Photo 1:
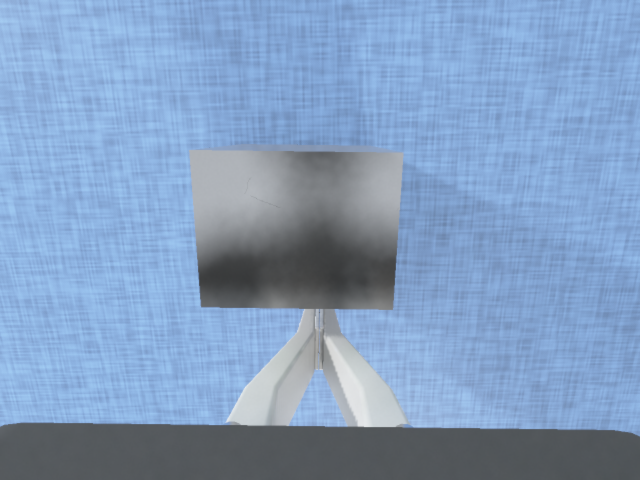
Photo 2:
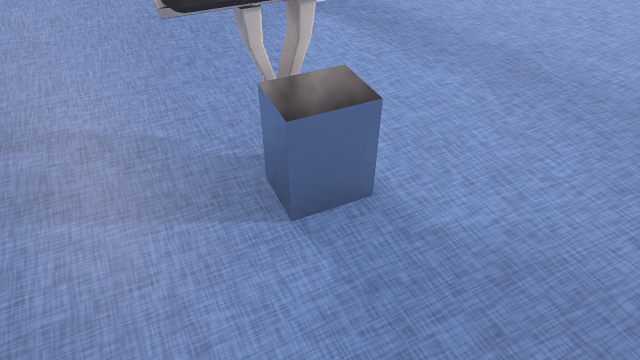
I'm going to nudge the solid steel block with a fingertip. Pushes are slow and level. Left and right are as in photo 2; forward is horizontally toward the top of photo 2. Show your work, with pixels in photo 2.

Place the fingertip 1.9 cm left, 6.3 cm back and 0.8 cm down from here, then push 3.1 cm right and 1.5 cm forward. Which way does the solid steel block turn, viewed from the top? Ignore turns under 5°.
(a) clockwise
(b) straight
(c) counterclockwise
Center of mass: (318, 142)
Path: (242, 176) to (295, 162)
Looking along the push, its line passes 0.1 cm left of the center of mass.
That leaves almost no lever to turn it.
Answer: b
